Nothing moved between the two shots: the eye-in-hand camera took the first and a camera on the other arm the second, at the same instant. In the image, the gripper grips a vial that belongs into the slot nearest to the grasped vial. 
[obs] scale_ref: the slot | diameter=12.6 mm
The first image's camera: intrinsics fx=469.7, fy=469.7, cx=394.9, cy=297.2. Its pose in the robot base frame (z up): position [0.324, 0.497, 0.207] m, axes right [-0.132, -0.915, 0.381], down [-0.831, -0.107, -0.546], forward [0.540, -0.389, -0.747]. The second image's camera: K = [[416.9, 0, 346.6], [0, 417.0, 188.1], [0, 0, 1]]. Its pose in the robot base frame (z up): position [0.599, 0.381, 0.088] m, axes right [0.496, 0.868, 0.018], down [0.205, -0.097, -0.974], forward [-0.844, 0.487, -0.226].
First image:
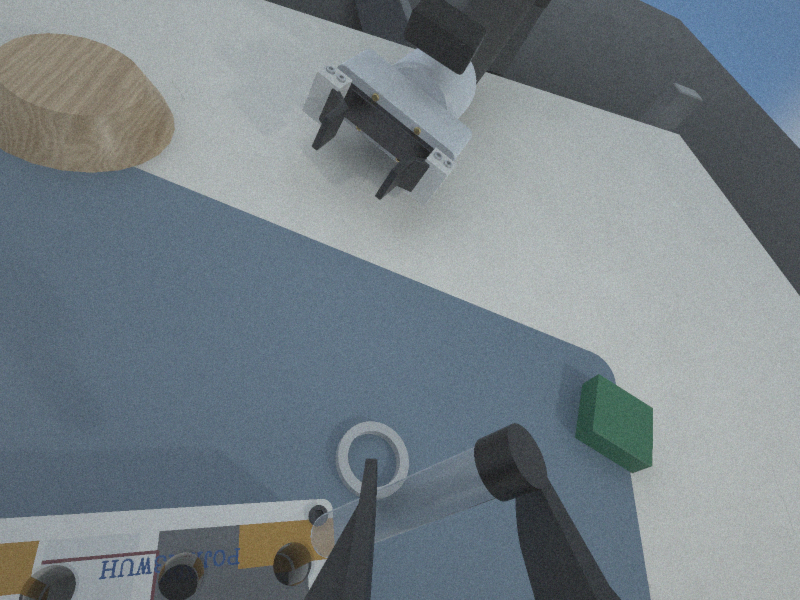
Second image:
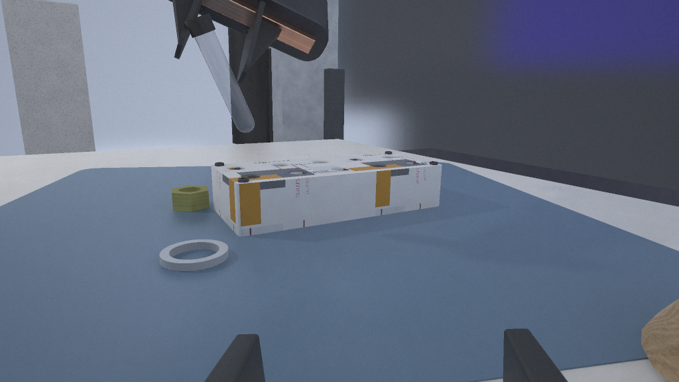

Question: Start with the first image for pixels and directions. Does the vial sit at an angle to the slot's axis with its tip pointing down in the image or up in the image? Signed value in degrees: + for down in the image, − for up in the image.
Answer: 7
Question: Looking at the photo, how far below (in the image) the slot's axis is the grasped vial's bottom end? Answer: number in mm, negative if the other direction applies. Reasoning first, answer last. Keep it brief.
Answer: Tip at [318, 539], slot at [293, 563]
Gap along the axis ≈ 29.2 mm
Pushed straight in, it lands at [295, 554]
Its miss has a component of 9.4 px up in the image
Scale that way ≈ 3.49 px/mm
Offset = 9.4 / 3.49 = 2.7 mm
=> -2.7
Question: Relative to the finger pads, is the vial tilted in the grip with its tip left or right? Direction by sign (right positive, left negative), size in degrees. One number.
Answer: -44
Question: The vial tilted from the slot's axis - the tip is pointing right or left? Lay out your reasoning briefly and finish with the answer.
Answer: Tip at [318, 539]
50 mm back along its center line: [455, 484]
If it were straight, that would be at [382, 500]
The difference has a component of 82.2 px right
At about 4.2 px/mm, that's 82.2 / 4.2 = 19.6 mm
Its back end leans asin(19.6 / 50) = 23° that way, so its tip points left
=> left
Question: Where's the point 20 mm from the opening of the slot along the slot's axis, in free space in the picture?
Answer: [308, 554]
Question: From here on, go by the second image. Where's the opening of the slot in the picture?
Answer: [250, 176]
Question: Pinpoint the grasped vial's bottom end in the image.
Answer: [248, 131]
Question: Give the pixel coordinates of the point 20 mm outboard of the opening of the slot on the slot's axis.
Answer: [249, 145]
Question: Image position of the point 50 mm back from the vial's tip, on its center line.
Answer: [212, 52]
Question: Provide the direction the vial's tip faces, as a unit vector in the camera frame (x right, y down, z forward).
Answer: [0.30, 0.84, 0.46]
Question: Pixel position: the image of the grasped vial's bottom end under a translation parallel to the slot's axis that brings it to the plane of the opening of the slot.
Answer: [250, 177]
